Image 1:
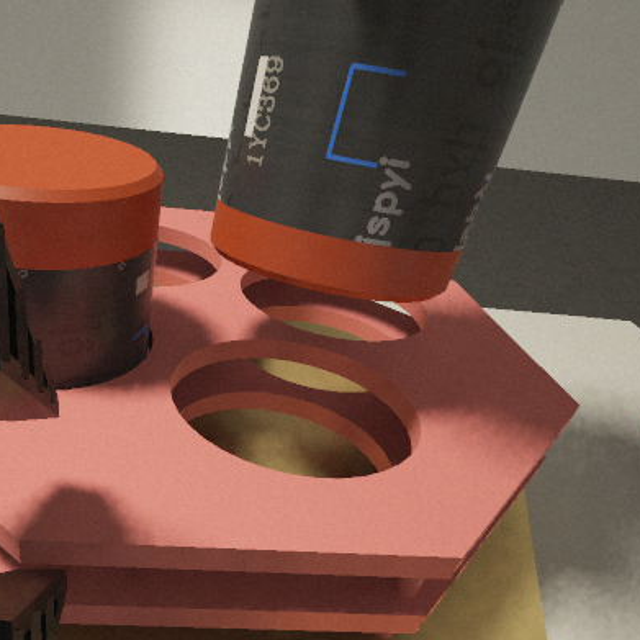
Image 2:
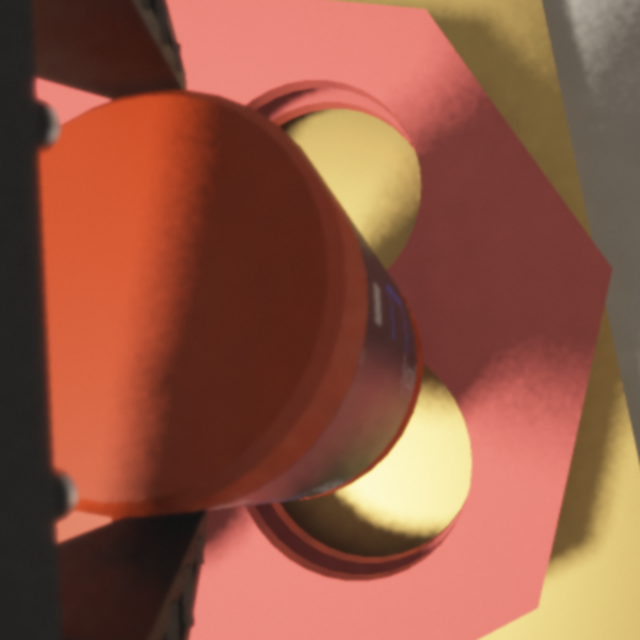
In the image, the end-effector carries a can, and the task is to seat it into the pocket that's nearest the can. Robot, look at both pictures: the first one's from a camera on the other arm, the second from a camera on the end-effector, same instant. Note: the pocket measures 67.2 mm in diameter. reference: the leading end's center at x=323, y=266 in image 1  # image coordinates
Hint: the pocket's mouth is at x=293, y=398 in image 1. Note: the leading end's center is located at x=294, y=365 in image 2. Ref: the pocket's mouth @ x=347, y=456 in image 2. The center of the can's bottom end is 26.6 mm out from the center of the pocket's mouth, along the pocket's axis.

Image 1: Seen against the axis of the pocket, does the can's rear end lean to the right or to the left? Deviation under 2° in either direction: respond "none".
none
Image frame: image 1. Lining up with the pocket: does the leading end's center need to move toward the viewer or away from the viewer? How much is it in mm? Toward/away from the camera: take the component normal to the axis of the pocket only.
26.3 mm toward
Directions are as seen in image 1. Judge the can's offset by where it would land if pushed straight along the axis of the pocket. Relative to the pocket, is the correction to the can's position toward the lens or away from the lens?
Toward the lens
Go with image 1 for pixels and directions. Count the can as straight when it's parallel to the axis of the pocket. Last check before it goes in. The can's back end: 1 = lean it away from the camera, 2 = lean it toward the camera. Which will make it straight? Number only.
2
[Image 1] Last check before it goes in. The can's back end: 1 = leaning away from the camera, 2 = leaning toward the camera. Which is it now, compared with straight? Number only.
1
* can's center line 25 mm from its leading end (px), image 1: x=353, y=164
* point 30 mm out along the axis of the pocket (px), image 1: x=324, y=291
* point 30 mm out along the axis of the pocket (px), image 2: x=320, y=472
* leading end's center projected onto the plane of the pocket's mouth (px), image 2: x=321, y=365
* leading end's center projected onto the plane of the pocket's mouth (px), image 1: x=299, y=353
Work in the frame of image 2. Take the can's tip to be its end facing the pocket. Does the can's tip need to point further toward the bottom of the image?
No
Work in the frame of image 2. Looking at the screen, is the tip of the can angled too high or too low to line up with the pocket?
Too low
